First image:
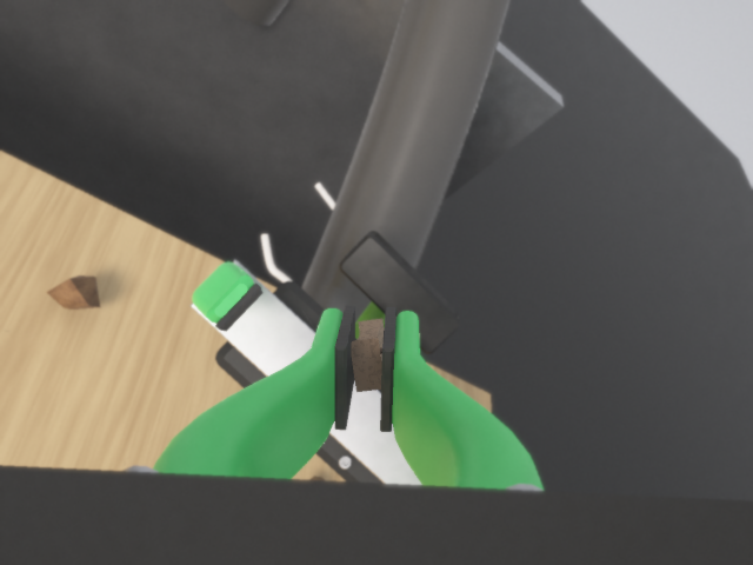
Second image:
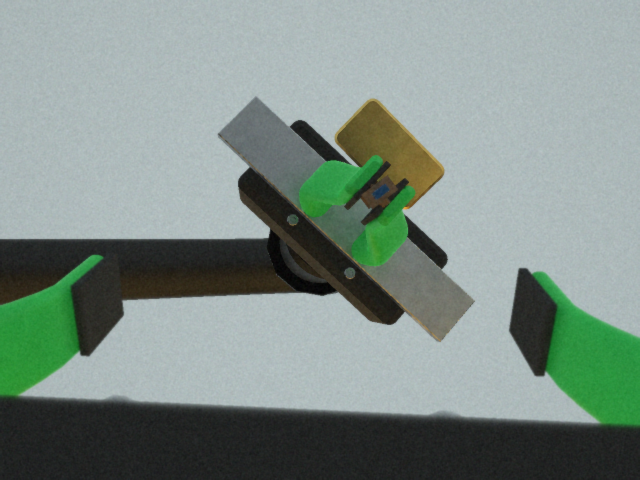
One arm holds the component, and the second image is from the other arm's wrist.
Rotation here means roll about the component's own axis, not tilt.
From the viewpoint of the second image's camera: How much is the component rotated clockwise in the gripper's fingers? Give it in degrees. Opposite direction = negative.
10
